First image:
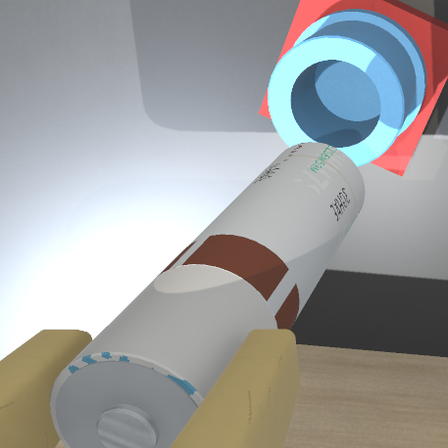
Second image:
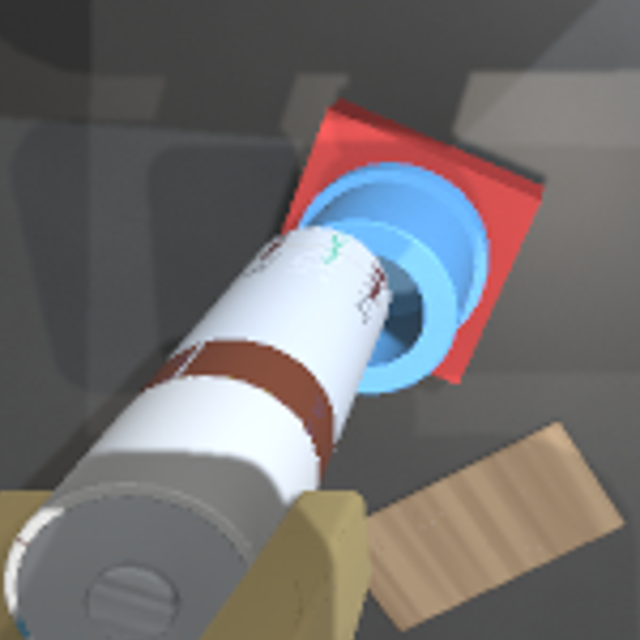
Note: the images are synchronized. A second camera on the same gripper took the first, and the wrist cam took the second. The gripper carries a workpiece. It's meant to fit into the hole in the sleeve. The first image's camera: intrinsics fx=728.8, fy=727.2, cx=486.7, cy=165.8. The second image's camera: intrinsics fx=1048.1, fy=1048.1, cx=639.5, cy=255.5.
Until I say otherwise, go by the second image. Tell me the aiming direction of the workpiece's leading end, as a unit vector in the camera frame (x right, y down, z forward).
[-0.09, -0.31, 0.95]
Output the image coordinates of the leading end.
(319,293)
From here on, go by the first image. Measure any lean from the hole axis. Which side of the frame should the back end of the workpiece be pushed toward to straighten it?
Right
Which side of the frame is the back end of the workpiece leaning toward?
Left
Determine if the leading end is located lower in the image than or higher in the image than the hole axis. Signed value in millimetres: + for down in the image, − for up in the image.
10.8
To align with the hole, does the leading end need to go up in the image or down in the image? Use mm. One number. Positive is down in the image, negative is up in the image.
-10.8
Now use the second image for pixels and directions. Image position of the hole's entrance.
(362,310)
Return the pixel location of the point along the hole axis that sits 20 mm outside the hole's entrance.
(329,367)
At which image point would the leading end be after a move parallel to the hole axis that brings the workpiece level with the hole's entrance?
(354,243)
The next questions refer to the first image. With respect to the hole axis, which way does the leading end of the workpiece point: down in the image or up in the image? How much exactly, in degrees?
Up, 2 degrees
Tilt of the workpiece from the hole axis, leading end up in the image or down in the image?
Up
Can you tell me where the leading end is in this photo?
(317,187)
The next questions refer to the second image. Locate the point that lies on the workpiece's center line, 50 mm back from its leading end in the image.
(200,490)
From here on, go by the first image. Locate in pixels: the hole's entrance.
(335,104)
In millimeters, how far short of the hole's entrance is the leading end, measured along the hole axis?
19.9 mm
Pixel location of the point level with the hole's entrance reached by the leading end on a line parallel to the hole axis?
(340,153)
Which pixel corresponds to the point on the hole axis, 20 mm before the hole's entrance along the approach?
(311,132)
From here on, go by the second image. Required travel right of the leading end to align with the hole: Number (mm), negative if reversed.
0.3
